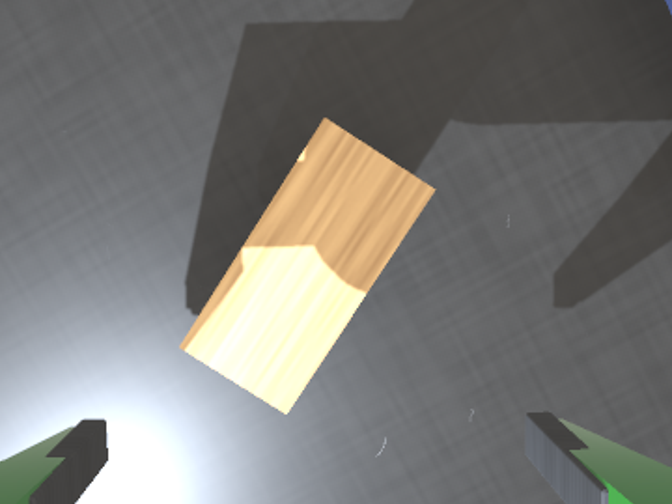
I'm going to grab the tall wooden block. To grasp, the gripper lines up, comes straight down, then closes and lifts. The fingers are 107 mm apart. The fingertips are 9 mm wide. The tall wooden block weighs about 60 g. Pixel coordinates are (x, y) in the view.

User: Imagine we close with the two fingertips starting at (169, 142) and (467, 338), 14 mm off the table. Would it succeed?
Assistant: Yes.
